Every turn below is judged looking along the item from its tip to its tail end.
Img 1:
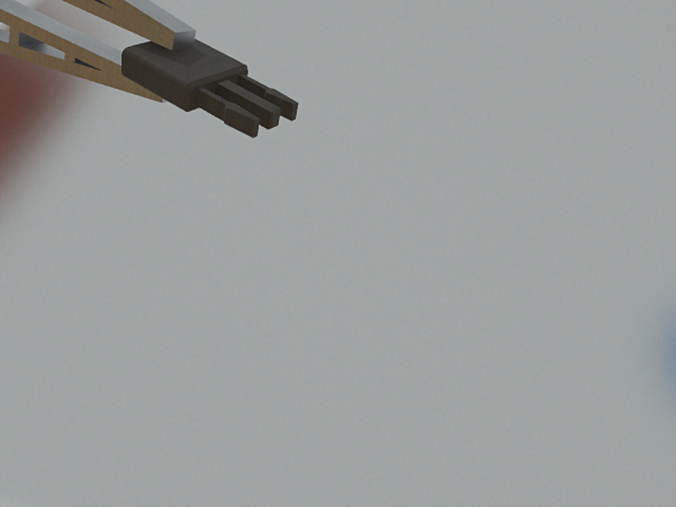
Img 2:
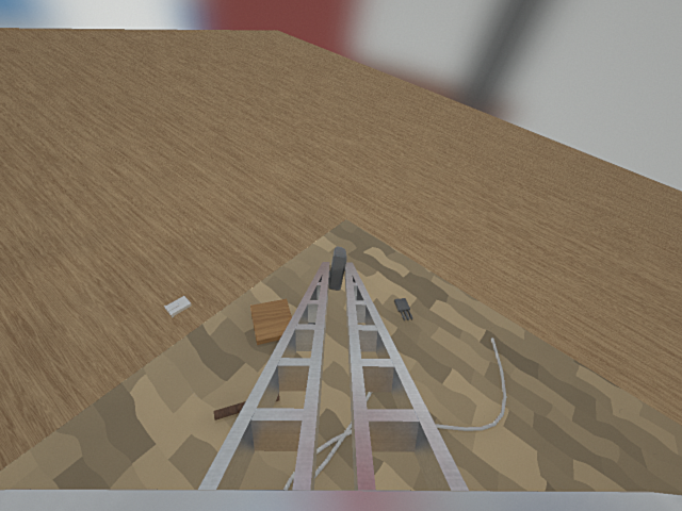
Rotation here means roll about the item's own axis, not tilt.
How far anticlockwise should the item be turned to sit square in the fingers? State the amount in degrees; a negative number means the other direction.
-10
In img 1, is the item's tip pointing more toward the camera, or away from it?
Toward
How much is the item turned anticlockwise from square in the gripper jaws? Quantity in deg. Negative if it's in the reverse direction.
10
